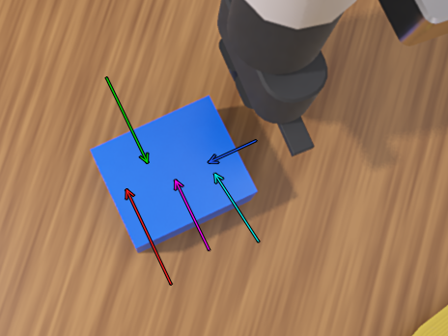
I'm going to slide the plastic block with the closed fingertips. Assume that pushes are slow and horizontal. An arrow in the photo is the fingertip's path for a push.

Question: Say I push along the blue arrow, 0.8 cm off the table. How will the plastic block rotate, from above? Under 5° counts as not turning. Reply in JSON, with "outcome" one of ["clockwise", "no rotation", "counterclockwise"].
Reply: {"outcome": "no rotation"}
